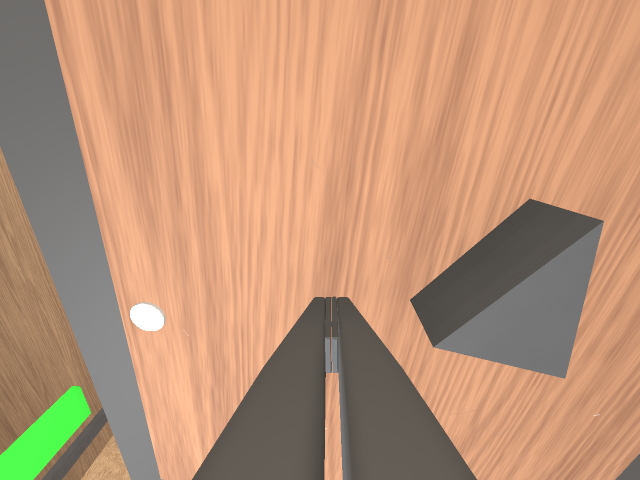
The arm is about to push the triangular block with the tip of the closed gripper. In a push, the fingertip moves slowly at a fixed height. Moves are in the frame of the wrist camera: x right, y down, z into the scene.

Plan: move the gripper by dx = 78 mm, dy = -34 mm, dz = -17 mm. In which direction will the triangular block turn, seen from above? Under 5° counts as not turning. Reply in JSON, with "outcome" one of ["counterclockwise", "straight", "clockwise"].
{"outcome": "clockwise"}

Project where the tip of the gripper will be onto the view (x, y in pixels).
(528, 238)

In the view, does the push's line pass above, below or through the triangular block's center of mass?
Above it
